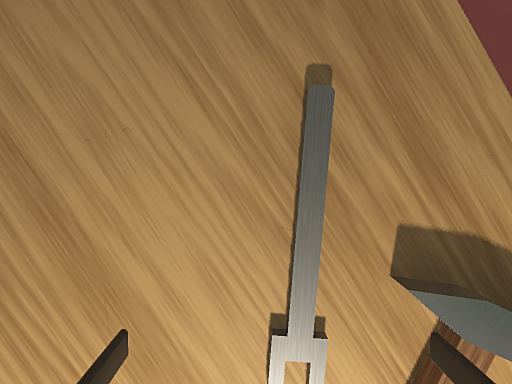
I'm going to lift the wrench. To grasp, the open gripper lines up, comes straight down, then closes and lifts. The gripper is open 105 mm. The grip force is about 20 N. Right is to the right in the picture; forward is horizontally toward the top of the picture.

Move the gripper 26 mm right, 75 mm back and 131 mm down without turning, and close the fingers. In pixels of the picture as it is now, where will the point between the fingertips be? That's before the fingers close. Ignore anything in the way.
[300, 352]

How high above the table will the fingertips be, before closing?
8 mm

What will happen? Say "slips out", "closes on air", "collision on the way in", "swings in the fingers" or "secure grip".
swings in the fingers
